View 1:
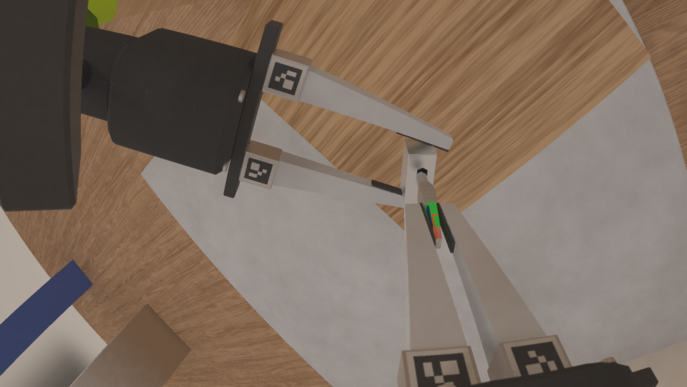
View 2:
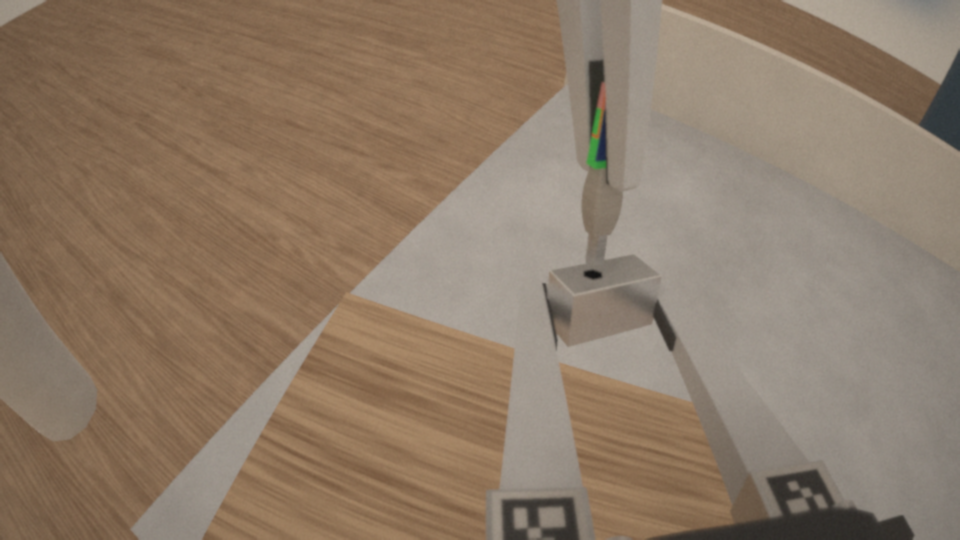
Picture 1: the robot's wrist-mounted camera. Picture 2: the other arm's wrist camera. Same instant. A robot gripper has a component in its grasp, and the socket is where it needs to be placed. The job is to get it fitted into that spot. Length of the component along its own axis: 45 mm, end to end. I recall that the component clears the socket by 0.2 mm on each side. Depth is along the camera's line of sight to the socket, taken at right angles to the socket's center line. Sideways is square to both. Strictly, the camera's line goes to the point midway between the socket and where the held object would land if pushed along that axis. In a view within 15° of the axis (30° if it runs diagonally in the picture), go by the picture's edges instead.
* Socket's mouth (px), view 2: (592, 274)
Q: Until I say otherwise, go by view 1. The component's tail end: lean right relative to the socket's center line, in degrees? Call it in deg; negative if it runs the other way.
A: -1
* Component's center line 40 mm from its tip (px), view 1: (435, 234)
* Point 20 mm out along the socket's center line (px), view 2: (600, 203)
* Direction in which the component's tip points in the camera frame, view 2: [-0.01, 0.86, 0.50]
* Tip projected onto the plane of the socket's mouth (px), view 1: (419, 170)
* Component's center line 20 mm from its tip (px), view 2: (603, 188)
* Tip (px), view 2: (594, 261)
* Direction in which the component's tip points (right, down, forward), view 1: [0.02, -0.57, 0.82]
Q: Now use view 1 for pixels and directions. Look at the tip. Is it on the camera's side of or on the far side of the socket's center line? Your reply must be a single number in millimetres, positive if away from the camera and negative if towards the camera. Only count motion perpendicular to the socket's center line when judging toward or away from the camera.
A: -2
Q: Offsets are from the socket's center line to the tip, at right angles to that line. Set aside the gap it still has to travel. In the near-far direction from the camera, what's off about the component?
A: It's too near the camera.
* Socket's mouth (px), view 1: (422, 172)
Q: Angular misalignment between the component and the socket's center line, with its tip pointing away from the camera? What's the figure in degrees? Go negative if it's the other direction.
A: 0
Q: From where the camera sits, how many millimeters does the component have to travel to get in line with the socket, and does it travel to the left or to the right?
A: 1 mm, to the right
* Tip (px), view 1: (420, 176)
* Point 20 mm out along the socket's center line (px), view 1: (429, 197)
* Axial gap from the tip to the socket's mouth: 5 mm
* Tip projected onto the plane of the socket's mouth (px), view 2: (592, 278)
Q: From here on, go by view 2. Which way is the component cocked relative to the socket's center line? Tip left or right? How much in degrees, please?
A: Left, 1 degree
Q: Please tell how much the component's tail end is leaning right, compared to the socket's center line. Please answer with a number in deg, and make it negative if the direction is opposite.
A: 1
